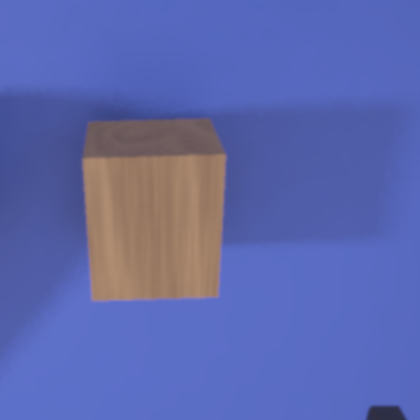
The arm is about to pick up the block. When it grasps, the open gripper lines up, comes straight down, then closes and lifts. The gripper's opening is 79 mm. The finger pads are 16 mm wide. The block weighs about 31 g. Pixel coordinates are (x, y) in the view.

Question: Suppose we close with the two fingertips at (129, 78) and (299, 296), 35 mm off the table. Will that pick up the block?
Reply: No.
